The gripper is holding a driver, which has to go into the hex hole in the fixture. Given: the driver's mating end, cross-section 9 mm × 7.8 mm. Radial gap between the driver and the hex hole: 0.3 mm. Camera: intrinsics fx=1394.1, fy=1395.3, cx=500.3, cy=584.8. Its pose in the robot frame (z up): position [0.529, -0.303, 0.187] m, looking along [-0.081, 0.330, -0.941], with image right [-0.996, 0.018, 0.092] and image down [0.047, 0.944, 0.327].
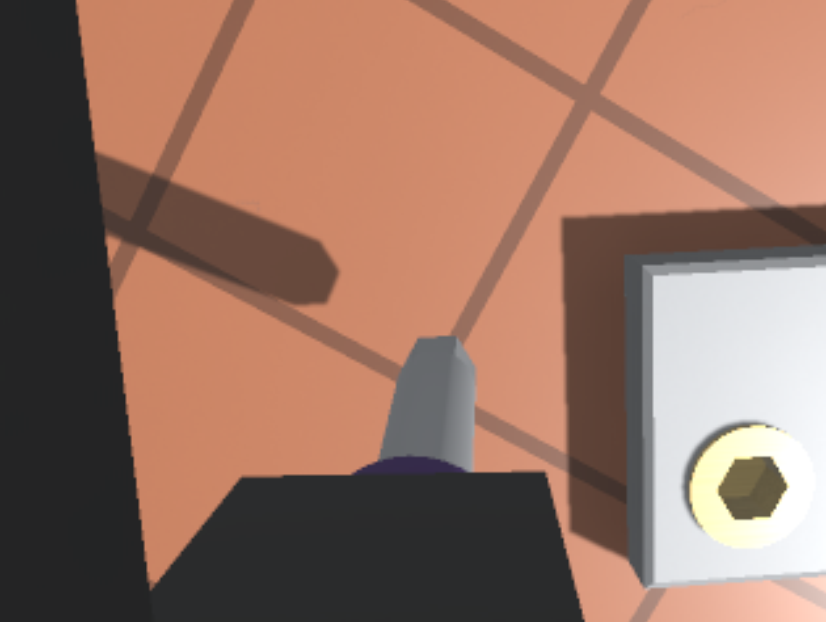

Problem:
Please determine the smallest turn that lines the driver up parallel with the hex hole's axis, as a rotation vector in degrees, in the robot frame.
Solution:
[4, -5, 0]
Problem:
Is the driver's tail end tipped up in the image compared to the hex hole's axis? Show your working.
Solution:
Tip at (438, 367)
30 mm back along its center line: (428, 443)
If it were straight, that would be at (454, 422)
The difference has a component of 20.4 px down in the image
At about 9.9 px/mm, that's 20.4 / 9.9 = 2.1 mm
Its tail end leans asin(2.1 / 30) = 4° that way, so its tip points up in the image
Answer: no
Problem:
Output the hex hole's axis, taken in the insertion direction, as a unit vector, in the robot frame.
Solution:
[0.00, 0.00, -1.00]
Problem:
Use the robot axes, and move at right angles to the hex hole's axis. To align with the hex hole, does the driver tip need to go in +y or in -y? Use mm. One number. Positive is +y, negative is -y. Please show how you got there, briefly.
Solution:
Move right ≈ 41.1 mm, along [-1.00, 0.02, 0.00]
Move down in the image ≈ 17.7 mm, along [0.02, 1.00, 0.00]
y: 41.1 × 0.02 + 17.7 × 1.0 = 18.5 mm
Answer: +18.5
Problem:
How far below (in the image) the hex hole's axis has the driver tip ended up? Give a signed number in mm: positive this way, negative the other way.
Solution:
-17.7
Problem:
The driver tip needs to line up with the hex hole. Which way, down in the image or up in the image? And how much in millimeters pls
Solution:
down, 17.7 mm
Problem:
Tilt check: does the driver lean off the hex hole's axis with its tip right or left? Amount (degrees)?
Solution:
right, 5 degrees
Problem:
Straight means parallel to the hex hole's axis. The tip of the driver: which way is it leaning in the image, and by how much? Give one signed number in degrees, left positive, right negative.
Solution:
-5°
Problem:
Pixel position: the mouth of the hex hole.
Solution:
(752, 488)
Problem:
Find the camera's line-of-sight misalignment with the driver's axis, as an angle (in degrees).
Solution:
14 degrees
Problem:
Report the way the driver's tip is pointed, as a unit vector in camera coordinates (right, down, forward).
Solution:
[-0.01, -0.39, 0.92]
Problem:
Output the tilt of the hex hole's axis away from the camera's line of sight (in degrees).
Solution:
22 degrees
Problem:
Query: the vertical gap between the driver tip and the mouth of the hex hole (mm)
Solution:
6.9 mm
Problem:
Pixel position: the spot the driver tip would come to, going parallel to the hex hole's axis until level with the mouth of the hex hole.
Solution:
(436, 357)
